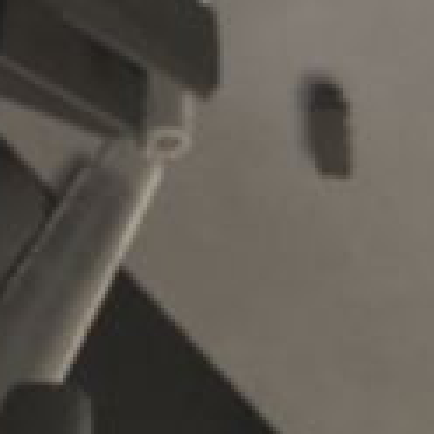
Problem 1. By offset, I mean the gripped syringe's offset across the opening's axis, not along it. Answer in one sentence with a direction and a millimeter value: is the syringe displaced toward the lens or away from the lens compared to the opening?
It is displaced 5.4 mm toward the lens.
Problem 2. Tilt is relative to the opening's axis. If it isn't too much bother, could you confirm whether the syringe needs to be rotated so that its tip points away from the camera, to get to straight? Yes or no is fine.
No
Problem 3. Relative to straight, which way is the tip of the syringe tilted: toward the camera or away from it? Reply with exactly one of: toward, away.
away
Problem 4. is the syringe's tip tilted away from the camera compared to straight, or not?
yes
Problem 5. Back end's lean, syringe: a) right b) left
b
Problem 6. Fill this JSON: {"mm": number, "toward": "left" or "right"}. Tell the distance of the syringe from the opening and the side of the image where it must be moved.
{"mm": 3.1, "toward": "right"}
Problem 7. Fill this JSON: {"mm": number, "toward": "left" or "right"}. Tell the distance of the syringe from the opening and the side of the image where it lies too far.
{"mm": 3.1, "toward": "left"}
